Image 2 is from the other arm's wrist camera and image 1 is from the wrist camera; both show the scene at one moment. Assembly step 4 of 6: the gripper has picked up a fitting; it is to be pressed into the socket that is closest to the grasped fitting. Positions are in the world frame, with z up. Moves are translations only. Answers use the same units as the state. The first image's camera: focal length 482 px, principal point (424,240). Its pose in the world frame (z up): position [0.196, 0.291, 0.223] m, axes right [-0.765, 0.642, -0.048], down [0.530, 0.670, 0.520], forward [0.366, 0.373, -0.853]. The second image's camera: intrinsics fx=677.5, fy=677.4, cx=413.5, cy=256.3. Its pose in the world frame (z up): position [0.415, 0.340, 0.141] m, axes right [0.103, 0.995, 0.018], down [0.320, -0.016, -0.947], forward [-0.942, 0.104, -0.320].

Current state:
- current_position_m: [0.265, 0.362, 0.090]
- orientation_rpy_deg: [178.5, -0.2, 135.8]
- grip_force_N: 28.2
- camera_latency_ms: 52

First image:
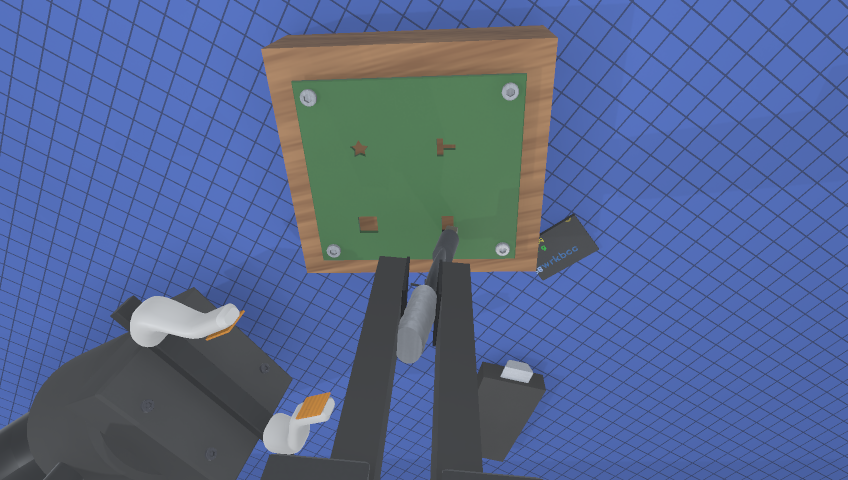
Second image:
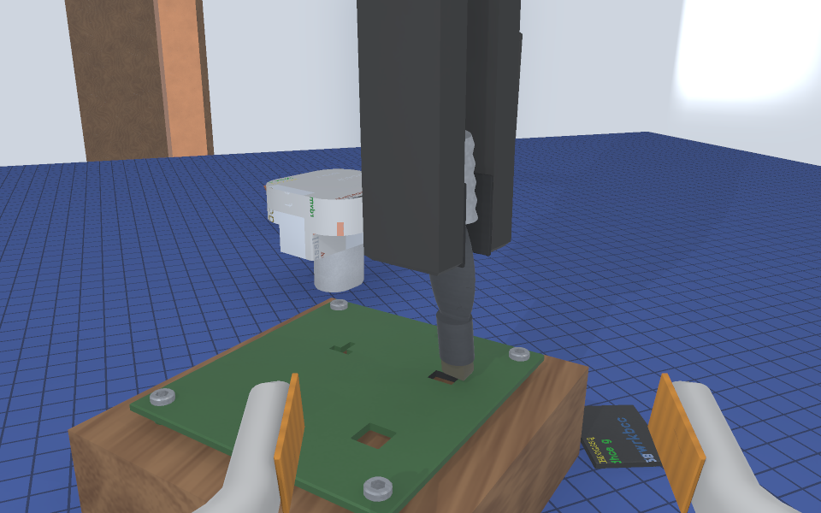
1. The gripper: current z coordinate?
0.090 m

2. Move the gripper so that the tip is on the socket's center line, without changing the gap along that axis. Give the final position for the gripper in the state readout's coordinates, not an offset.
[0.264, 0.358, 0.090]
